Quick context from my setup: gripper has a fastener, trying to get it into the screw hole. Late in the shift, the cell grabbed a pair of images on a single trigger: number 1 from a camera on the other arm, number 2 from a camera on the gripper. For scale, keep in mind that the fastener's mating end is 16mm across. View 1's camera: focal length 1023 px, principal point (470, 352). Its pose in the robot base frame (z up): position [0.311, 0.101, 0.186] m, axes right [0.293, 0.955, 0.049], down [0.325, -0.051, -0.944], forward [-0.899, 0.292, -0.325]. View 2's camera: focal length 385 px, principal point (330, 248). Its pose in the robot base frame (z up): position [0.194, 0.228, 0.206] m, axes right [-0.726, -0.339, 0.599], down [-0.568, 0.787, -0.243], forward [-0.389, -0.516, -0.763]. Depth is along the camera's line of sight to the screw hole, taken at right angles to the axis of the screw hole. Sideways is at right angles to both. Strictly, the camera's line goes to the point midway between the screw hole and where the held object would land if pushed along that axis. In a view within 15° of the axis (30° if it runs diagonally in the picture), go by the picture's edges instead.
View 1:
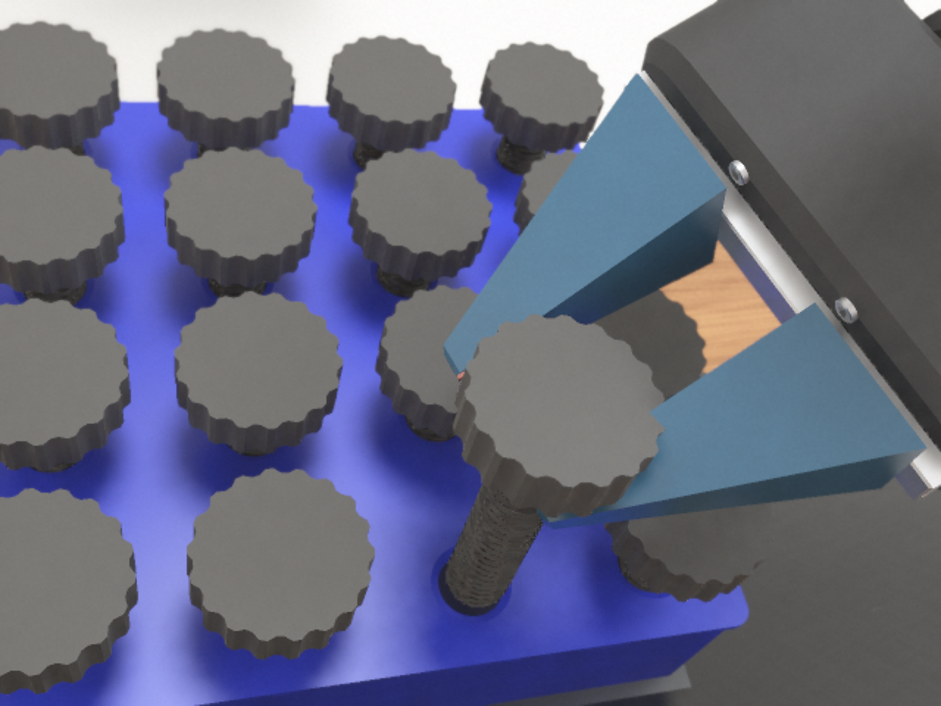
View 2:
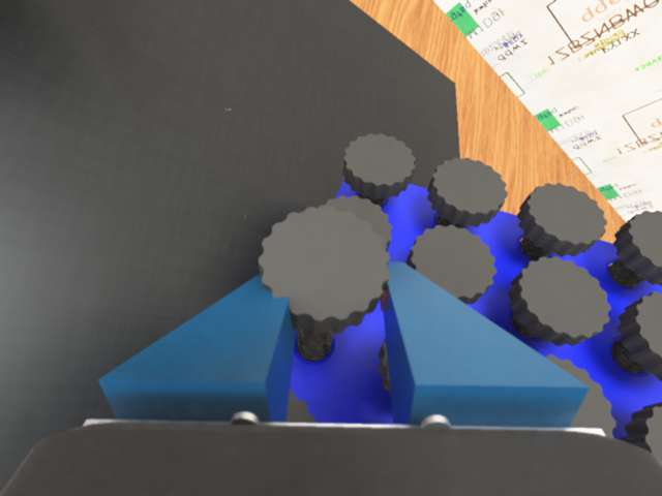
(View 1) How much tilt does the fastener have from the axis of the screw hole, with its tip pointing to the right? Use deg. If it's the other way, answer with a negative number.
1

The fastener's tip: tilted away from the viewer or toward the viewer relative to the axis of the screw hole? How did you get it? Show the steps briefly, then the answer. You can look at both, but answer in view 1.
If it were straight, the fastener would be seen about 26° from end-on
It's seen about 27° from end-on
Its rear end leans 27 - 26 = 1° away from the viewer, so its tip points toward the viewer
Final answer: toward
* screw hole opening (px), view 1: (471, 582)
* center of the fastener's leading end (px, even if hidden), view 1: (476, 578)
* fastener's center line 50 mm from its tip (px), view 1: (526, 476)
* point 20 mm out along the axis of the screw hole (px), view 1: (490, 549)
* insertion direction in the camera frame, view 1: [-0.21, 0.56, 0.80]
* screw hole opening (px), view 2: (313, 343)
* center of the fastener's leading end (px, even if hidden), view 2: (313, 344)
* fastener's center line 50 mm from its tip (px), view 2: (319, 300)
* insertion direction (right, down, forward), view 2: [-0.04, 0.53, 0.84]
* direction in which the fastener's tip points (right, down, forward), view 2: [-0.08, 0.52, 0.85]
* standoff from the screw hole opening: 1.7 mm
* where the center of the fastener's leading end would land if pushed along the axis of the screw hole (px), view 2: (313, 345)
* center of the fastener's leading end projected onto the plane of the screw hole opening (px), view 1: (474, 581)

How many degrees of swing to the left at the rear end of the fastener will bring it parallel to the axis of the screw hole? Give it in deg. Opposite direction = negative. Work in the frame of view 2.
2

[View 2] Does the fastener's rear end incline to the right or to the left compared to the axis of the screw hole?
right
